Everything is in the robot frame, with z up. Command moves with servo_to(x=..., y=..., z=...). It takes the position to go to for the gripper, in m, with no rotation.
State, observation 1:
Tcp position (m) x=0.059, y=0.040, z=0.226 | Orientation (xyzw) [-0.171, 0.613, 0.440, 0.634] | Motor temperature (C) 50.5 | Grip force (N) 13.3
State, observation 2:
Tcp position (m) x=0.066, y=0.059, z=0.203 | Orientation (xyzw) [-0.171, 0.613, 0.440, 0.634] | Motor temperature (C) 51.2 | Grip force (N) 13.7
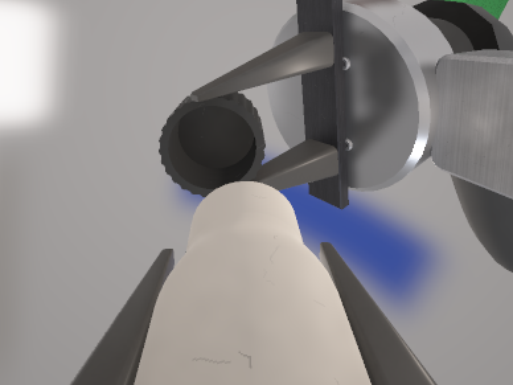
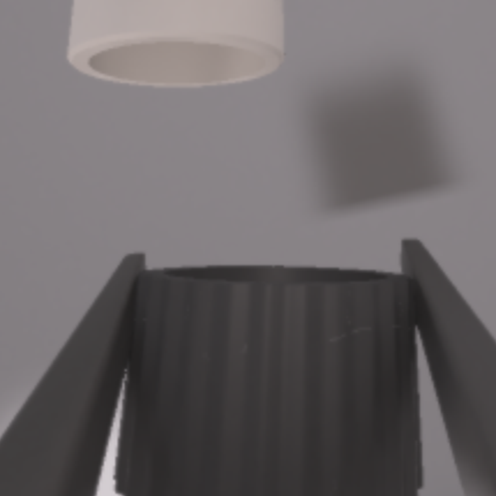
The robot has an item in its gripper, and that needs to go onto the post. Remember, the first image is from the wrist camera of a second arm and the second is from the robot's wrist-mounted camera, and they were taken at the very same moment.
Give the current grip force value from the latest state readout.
13.7 N
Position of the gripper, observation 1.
x=0.059, y=0.040, z=0.226
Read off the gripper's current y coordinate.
0.059
